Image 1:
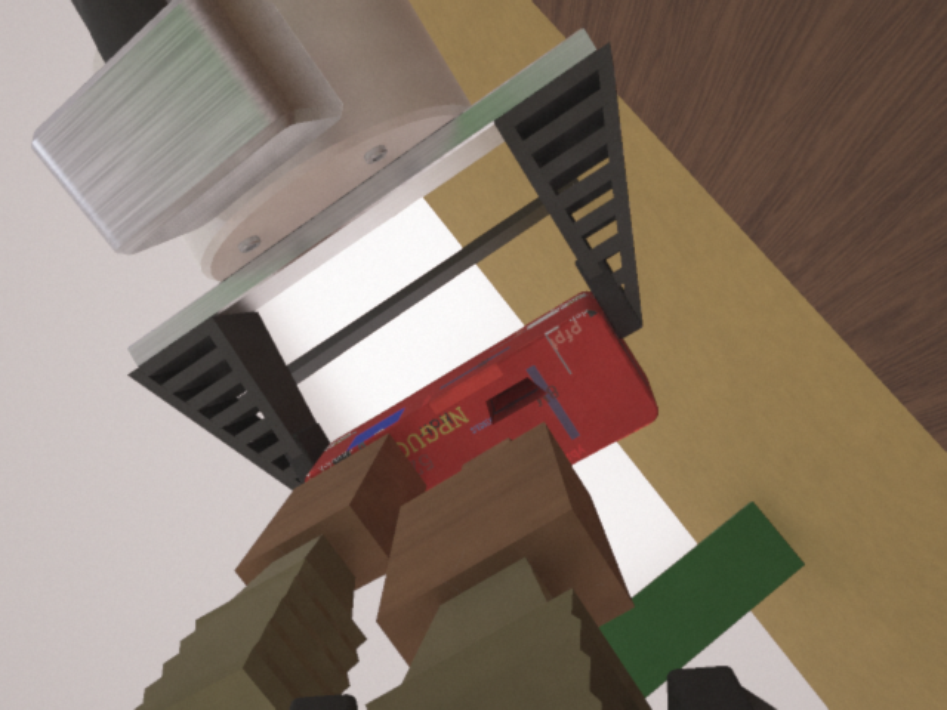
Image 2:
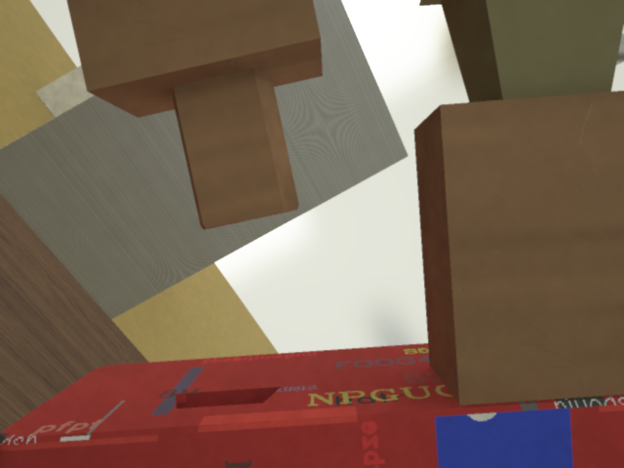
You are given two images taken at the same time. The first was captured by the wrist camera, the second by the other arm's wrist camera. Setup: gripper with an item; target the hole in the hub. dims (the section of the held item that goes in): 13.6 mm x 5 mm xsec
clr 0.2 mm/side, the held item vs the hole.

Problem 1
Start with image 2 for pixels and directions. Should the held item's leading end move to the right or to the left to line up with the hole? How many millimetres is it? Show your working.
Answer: Leading end at [247, 220], hole at [224, 397]
Gap along the axis ≈ 22.1 mm
Pushed straight in, it lands at [260, 389]
Its miss has a component of 36.9 px to the right
Scale that way ≈ 7.92 px/mm
Offset = 36.9 / 7.92 = 4.7 mm
Final answer: 4.7 mm left
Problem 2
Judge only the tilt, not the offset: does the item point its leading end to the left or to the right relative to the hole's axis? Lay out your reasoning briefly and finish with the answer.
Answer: Leading end at [247, 220]
20 mm back along its center line: [214, 67]
If it were straight, that would be at [235, 63]
The difference has a component of 21.2 px to the left
At about 7.92 px/mm, that's 21.2 / 7.92 = 2.7 mm
Its rear end leans asin(2.7 / 20) = 8° that way, so its leading end points to the right
Final answer: right
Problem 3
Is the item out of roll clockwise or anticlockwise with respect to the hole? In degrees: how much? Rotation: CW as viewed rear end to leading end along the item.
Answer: 1 degree clockwise
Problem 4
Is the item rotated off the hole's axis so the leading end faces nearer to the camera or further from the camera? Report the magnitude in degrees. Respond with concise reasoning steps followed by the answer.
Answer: Leading end at [247, 220]
20 mm back along its center line: [214, 67]
If it were straight, that would be at [235, 63]
The difference has a component of 1.3 px further from the camera
At about 2.51 px/mm, that's 1.3 / 2.51 = 0.5 mm
Its rear end leans asin(0.5 / 20) = 1° that way, so its leading end points nearer to the camera
Final answer: 1 degree nearer
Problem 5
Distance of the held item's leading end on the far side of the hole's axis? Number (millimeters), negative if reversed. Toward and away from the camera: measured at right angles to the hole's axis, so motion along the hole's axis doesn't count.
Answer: 1.4
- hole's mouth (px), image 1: [513, 399]
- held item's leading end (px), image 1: [492, 461]
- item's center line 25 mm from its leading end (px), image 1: [497, 520]
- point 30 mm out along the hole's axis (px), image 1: [502, 459]
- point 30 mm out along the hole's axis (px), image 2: [205, 159]
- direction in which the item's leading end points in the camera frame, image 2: [0.21, 0.98, 0.03]
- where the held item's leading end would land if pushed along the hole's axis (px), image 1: [501, 417]
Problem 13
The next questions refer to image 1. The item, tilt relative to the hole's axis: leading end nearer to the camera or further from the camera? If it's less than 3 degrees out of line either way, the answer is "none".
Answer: further
